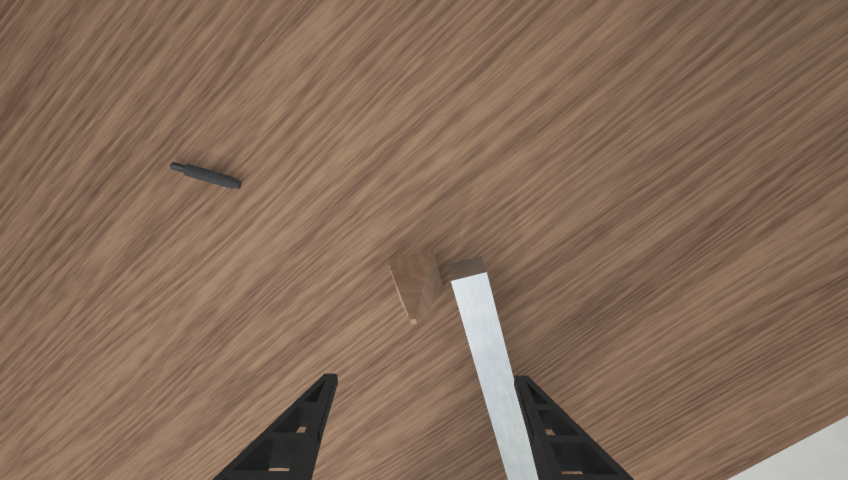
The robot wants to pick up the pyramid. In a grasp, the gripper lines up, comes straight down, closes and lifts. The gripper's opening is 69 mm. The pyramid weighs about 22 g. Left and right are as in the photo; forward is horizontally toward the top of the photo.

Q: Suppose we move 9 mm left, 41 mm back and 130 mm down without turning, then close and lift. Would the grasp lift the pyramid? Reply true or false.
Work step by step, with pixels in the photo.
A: Open fingertips: [365, 306] and [463, 307]
Their height above the table: 49 mm
Way in: clear.
The fingers overlap it by 21 mm from their tips.
Width at the pads: 15 mm
Once gripped, the pads press on it about 20° from head-on.
Weight: about 22 g
Center of mass: [415, 286], 1 mm horizontally from the middle of where it's gripped
The pads can hold that.
Answer: true

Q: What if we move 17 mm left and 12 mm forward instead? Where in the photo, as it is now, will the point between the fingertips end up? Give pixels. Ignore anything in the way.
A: [382, 353]

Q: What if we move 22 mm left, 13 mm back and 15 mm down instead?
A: [375, 382]

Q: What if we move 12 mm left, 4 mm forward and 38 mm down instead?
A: [399, 320]

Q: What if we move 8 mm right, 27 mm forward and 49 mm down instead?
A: [443, 265]

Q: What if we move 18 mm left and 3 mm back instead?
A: [380, 385]

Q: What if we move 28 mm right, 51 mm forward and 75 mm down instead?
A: [480, 201]

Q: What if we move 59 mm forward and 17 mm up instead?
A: [425, 256]

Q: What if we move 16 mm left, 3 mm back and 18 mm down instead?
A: [389, 358]
